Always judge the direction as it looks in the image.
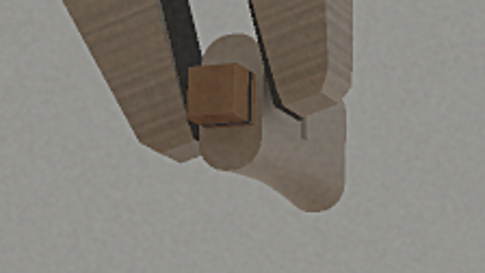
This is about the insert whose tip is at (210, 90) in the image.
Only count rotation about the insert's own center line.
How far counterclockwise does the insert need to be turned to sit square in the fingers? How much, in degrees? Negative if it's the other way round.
16
